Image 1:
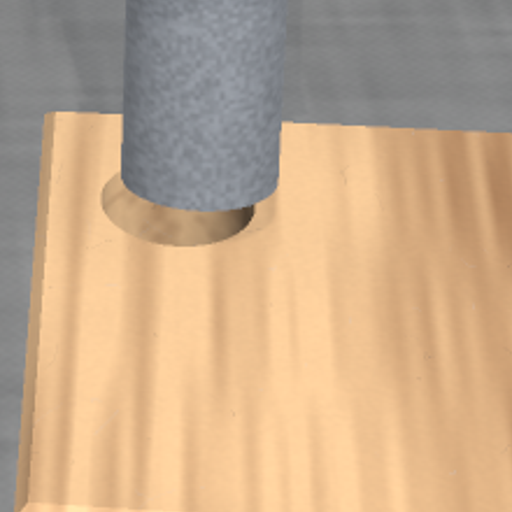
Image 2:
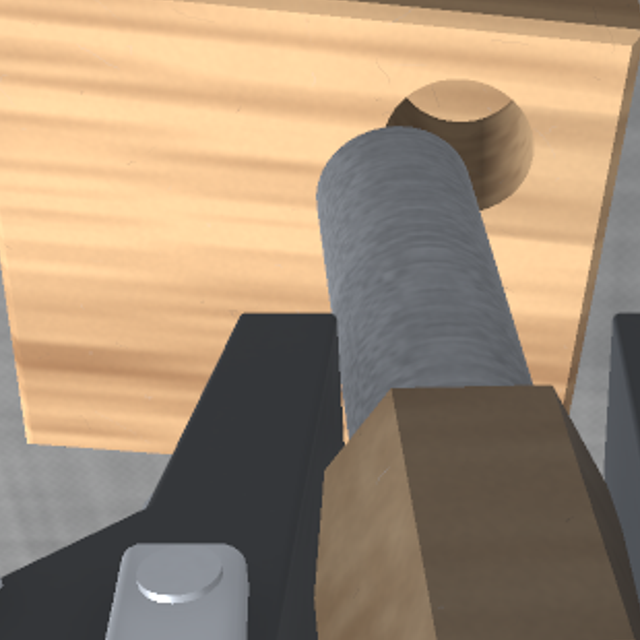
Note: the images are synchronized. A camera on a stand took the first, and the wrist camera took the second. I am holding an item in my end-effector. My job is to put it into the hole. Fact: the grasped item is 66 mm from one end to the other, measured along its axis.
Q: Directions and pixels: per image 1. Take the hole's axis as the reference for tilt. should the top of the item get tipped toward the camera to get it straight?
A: yes
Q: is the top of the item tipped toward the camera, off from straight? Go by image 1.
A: no
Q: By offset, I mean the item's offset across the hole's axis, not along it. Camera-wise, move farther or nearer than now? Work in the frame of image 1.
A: Farther
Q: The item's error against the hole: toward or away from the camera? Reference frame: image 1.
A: Toward
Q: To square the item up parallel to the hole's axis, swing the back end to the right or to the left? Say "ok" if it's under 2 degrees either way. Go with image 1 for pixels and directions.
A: ok
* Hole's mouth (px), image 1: [177, 201]
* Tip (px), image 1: [199, 177]
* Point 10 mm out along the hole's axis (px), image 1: [182, 119]
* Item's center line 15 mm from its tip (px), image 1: [204, 35]
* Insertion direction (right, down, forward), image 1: [0.03, 0.86, 0.51]
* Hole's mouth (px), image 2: [458, 148]
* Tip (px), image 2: [394, 196]
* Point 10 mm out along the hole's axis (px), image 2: [457, 200]
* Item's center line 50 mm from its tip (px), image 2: [475, 565]
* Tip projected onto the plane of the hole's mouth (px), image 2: [397, 158]
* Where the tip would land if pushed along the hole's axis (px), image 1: [195, 237]
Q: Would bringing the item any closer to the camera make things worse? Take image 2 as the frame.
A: No
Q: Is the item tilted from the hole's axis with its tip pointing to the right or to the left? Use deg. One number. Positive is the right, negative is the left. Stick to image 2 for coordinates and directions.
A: -9
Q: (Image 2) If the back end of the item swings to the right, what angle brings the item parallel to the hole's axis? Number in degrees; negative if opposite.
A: -9
